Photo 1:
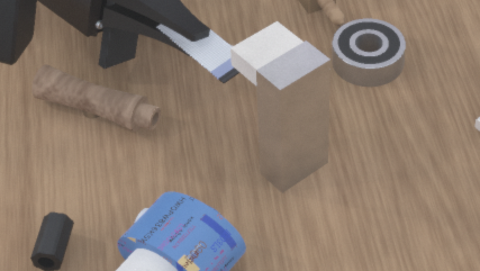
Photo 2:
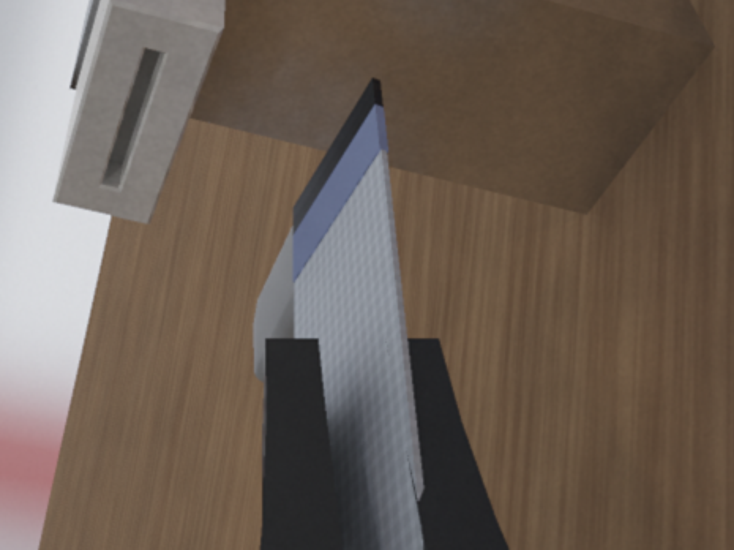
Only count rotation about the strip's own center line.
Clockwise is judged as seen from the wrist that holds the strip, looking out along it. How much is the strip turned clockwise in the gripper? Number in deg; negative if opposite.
21
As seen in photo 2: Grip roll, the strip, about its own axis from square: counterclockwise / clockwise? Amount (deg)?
21° clockwise
